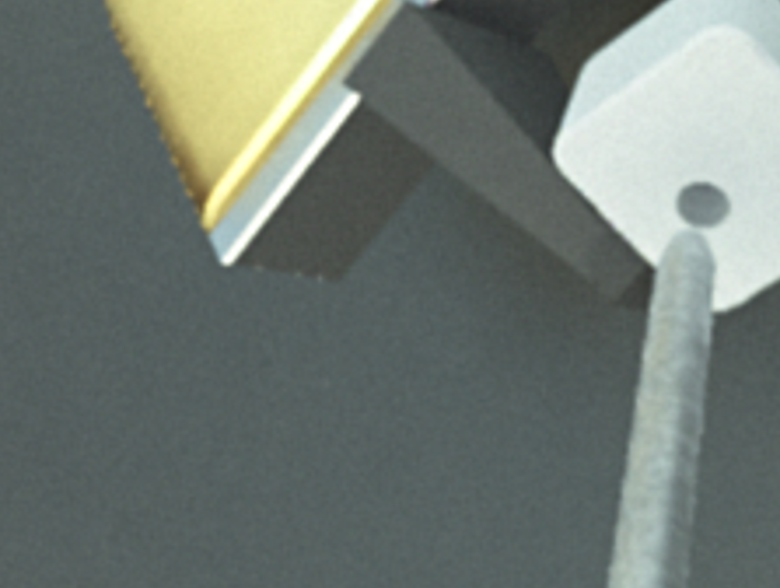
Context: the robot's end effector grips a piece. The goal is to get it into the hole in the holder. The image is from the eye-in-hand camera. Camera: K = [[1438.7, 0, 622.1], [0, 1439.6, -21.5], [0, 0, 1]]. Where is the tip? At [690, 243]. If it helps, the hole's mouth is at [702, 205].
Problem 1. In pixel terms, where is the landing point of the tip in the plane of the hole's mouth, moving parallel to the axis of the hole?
[702, 177]
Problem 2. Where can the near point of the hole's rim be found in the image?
[707, 182]
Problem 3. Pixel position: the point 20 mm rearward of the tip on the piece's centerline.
[671, 393]
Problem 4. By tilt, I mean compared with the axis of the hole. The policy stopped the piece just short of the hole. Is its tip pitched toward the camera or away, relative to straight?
Its tip is pitched toward the camera.
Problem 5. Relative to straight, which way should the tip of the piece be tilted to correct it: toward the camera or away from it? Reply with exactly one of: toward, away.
away
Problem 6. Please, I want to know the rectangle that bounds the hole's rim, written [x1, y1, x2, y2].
[675, 181, 730, 229]
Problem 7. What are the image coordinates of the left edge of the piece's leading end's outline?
[671, 240]
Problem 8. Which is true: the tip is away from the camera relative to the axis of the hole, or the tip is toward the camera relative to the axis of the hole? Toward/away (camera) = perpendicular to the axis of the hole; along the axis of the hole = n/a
Toward
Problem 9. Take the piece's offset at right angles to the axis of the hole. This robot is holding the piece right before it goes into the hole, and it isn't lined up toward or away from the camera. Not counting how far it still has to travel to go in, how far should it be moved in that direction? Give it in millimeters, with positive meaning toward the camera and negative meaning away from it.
-3.3 mm
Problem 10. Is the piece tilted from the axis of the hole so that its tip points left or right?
Left
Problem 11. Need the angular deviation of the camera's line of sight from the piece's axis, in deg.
38.2
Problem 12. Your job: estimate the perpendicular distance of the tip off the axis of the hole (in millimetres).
3.4
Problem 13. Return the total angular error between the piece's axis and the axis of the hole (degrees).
3.3
